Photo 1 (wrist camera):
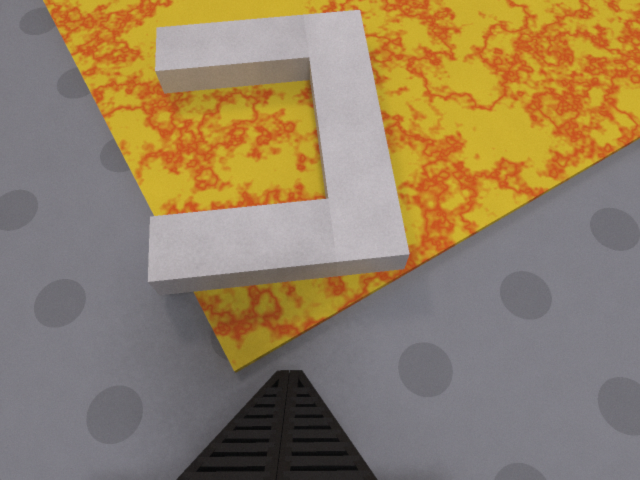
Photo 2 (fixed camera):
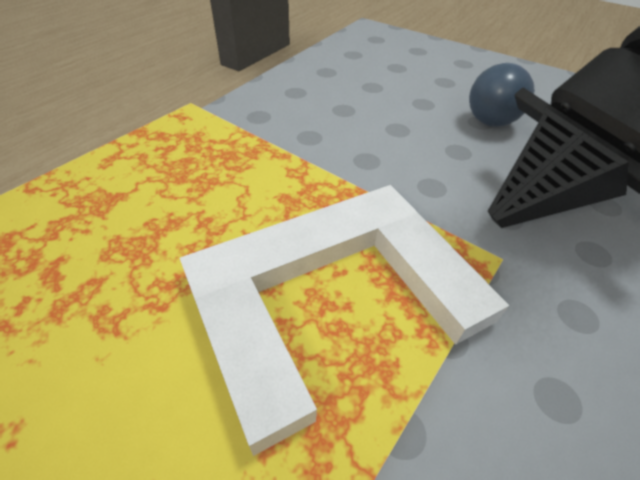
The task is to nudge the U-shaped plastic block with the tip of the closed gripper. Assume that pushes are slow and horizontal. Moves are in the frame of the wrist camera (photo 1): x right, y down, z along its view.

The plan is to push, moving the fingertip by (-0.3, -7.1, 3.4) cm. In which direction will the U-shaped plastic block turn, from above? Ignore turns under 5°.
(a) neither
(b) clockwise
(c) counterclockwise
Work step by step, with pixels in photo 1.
The push goes from (290, 384) to (288, 159).
In photo 1, it goes mostly up.
The center of mass is at (292, 135).
The push's line passes through the center of mass.
Pushing up, through the center of mass, slides it with almost no turn.
Answer: a
